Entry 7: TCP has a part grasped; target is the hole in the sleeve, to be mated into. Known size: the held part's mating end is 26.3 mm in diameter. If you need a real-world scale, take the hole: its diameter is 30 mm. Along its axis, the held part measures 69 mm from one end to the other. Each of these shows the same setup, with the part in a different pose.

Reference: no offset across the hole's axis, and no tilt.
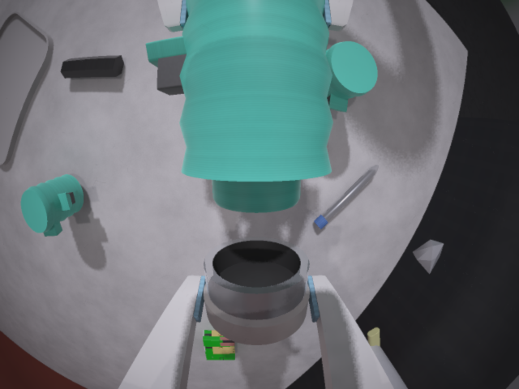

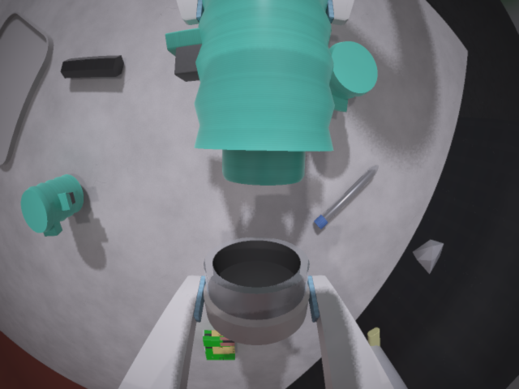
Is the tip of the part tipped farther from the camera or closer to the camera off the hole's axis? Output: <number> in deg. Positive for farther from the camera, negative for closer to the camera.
-0.2

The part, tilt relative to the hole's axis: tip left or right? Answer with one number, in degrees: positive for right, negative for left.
-1.0

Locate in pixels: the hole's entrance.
[256, 259]

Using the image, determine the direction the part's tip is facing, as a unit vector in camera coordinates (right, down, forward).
[-0.01, 0.97, 0.23]
